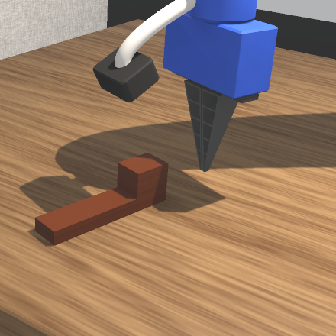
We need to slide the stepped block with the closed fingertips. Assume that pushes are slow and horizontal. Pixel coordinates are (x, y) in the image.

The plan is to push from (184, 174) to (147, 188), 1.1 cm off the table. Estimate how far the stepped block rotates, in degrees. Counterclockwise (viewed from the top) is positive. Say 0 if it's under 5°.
0
